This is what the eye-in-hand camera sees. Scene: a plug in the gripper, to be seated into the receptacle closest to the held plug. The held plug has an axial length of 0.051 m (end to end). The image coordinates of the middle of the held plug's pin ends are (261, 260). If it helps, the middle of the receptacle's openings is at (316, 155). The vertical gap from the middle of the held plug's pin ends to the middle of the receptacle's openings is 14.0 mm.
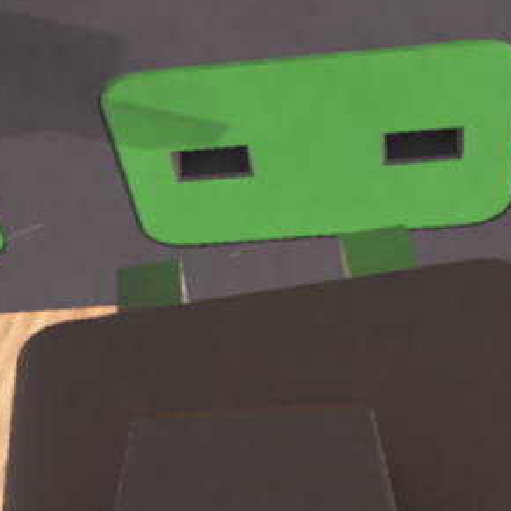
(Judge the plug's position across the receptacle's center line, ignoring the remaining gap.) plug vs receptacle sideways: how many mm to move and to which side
6.0 mm, right

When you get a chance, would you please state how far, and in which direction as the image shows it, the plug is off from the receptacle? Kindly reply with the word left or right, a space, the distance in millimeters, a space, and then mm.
left 6.0 mm
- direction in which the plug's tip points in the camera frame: [-0.02, -0.53, 0.85]
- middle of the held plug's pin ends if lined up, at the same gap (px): (322, 271)
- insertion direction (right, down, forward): [0.01, -0.86, 0.52]

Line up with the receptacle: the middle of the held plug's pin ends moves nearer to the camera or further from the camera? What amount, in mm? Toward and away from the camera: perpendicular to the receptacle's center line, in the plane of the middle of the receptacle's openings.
further, 2.8 mm

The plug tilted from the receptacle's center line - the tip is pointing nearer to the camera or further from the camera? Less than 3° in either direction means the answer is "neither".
further

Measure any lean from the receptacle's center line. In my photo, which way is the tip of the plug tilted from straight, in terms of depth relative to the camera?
Away from the camera

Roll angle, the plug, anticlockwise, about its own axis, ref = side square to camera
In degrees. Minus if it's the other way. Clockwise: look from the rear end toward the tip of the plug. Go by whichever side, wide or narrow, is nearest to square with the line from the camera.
0
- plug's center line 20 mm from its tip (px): (281, 385)

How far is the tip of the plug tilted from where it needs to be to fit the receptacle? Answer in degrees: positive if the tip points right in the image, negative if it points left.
-5°

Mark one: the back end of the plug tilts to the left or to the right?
right
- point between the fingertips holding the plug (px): (275, 501)
